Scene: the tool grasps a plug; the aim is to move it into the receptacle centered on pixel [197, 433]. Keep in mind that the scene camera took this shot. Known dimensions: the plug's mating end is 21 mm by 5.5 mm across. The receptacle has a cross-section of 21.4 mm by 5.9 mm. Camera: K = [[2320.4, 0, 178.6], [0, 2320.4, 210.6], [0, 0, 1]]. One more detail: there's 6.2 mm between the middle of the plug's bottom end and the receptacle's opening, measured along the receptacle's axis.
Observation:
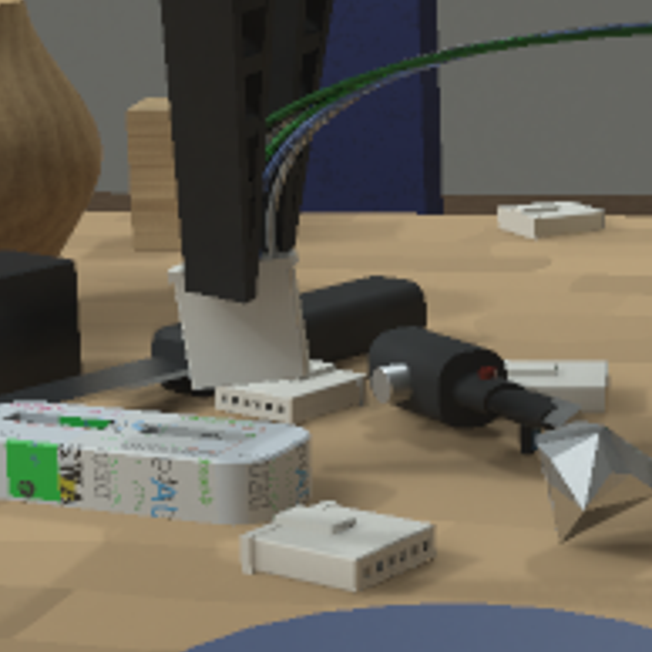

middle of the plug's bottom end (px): (252, 380)
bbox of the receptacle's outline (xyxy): [135, 424, 260, 442]
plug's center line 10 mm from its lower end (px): (243, 325)
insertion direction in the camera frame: [0.05, 0.99, 0.16]
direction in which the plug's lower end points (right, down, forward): [0.17, 0.97, 0.16]
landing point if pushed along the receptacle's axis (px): (253, 414)
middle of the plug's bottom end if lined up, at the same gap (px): (195, 398)
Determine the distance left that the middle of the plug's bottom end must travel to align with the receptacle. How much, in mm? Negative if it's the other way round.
10.0
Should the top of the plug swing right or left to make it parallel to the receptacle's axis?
right
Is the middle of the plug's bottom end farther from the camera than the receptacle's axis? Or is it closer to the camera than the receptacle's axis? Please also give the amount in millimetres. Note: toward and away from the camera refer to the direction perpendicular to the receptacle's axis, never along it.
Hard to tell from this view: probably between 4.0 mm farther and 14.0 mm farther. I'd look again from closer, or from another side.
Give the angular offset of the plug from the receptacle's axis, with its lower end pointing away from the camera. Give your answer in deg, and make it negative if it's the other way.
0
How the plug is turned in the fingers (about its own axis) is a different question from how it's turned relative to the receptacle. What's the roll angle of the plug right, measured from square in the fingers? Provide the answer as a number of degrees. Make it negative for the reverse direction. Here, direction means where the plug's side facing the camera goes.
16
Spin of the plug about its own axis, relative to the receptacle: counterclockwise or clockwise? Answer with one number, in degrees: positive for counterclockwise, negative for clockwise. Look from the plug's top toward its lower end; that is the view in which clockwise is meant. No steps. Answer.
15
